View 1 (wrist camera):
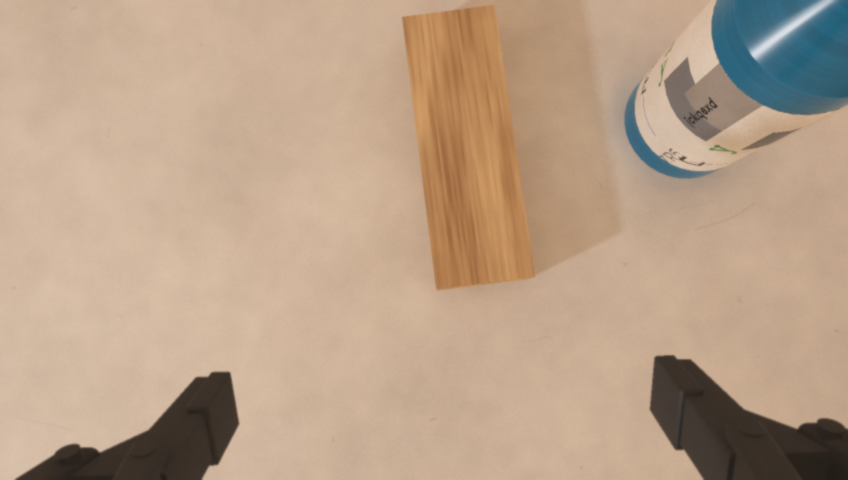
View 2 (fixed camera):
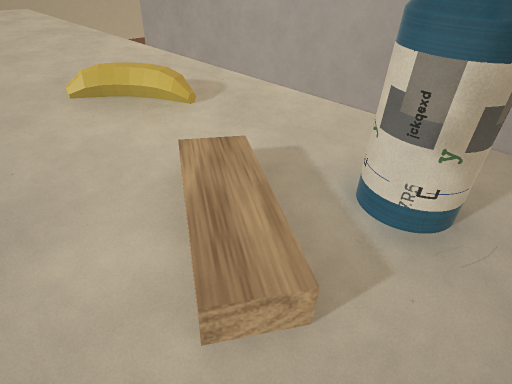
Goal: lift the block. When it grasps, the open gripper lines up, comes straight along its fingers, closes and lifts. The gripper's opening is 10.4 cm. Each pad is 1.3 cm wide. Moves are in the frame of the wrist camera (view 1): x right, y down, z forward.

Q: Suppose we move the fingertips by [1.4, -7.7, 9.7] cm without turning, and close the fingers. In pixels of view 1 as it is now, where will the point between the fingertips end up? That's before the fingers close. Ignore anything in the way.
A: [467, 147]

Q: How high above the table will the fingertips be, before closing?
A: 3.3 cm

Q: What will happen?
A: The fingers miss it, and close on air.

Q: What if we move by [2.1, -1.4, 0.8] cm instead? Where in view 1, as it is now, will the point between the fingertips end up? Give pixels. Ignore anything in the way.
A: [519, 329]

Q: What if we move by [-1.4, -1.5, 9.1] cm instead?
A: [402, 296]

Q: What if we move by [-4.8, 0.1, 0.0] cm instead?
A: [249, 393]

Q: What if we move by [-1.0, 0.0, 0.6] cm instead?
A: [404, 385]

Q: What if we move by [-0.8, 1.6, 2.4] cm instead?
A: [413, 424]

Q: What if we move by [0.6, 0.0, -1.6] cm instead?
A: [471, 409]

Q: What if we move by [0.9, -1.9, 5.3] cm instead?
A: [464, 294]

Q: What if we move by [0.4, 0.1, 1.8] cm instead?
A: [453, 375]
